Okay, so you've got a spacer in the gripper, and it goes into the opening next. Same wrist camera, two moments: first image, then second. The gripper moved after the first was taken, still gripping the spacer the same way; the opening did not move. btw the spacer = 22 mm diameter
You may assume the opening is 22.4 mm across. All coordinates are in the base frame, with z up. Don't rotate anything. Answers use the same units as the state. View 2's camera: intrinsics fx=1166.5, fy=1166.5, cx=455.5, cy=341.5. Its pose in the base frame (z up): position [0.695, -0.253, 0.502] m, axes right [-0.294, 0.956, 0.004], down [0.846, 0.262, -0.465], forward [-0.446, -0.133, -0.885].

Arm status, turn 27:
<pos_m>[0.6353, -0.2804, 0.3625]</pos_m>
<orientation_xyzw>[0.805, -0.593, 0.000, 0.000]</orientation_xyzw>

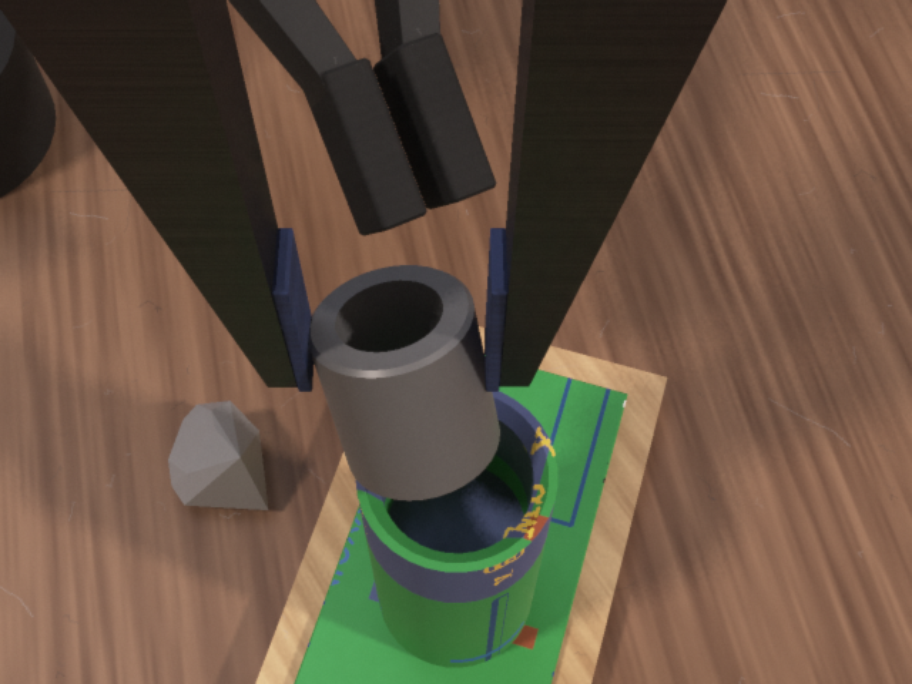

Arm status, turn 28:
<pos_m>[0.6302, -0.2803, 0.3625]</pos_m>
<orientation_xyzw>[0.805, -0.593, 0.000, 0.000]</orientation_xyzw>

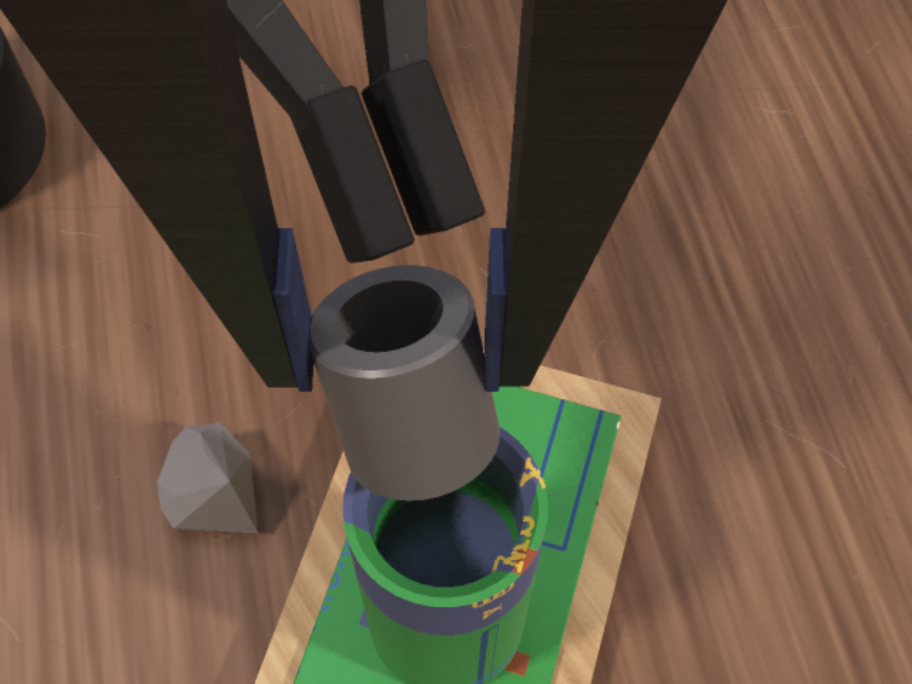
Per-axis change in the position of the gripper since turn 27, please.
[-0.0051, 0.0001, 0.0000]
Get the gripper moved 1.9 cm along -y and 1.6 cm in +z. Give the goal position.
[0.6302, -0.2993, 0.3785]
